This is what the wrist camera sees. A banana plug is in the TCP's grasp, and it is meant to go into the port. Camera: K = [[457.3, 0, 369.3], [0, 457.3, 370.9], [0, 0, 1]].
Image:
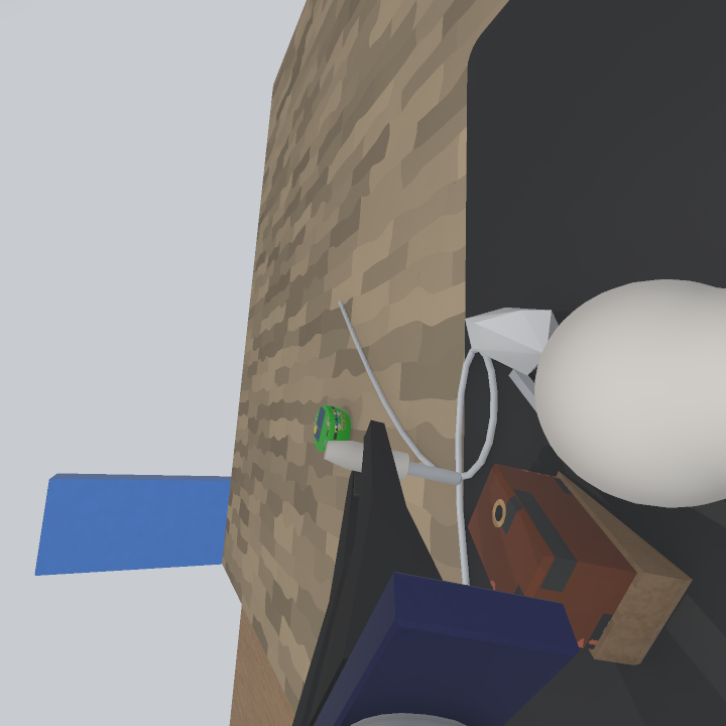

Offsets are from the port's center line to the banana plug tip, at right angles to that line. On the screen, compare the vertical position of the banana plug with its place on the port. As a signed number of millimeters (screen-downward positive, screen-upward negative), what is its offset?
-7.5 mm
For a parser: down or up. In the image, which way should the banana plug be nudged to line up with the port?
down
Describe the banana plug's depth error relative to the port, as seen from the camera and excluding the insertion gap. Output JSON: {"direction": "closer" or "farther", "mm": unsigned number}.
{"direction": "farther", "mm": 6.8}
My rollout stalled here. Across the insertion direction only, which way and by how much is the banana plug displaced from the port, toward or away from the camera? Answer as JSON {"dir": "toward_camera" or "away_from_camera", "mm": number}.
{"dir": "away_from_camera", "mm": 6.8}
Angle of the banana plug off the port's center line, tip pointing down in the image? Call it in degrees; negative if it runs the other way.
0.7
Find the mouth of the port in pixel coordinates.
(498, 513)
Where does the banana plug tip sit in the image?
(459, 479)
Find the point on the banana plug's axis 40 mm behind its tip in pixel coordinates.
(334, 451)
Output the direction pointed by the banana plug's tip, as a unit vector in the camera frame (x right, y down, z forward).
[0.96, 0.24, 0.15]
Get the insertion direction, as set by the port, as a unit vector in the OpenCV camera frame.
[0.96, 0.23, 0.15]
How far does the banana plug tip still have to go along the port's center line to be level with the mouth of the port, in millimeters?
10.8 mm
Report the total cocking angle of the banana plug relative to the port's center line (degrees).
0.7 degrees
